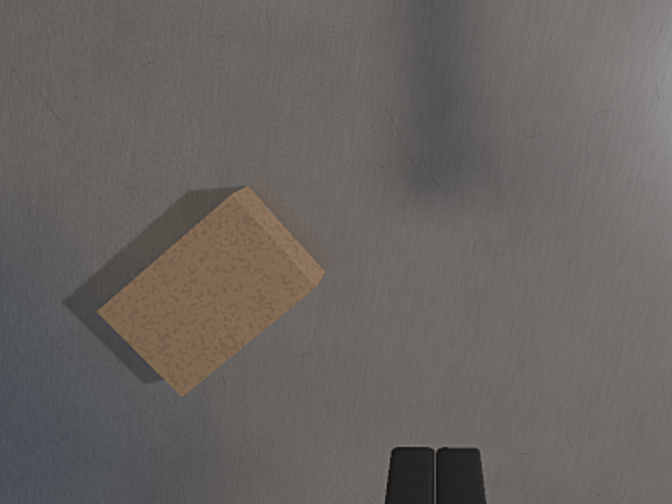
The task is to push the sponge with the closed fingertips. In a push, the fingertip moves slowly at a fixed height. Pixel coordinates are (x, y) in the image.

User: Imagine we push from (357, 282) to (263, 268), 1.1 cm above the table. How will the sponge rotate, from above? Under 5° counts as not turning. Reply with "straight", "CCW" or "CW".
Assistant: CCW
